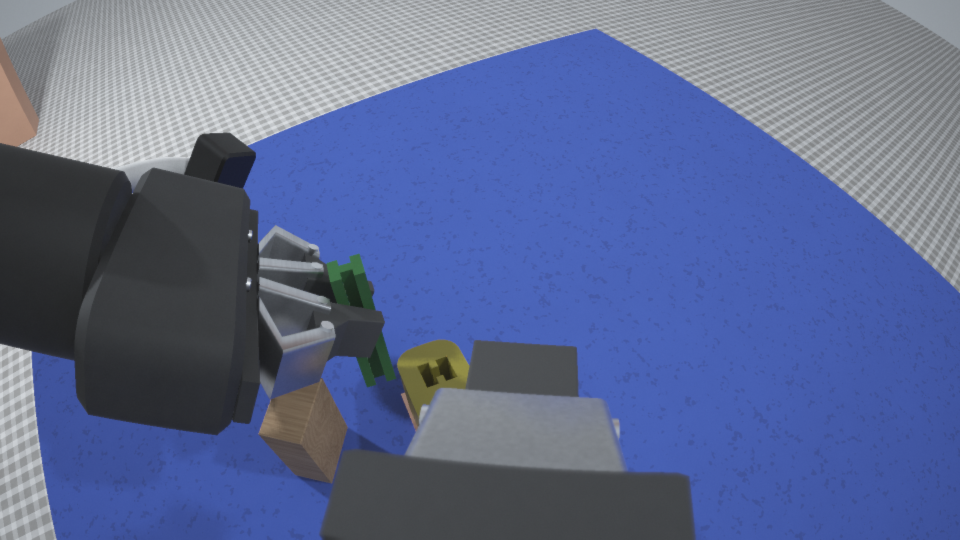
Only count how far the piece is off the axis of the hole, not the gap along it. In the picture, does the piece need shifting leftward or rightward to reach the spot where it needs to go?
It needs shifting rightward.

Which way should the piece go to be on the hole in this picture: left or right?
right

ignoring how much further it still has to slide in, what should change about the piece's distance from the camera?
make it farther

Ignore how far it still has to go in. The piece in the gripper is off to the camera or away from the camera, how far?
To the camera, 2 mm.

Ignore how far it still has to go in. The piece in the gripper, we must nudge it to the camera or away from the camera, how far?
Away from the camera, 2 mm.
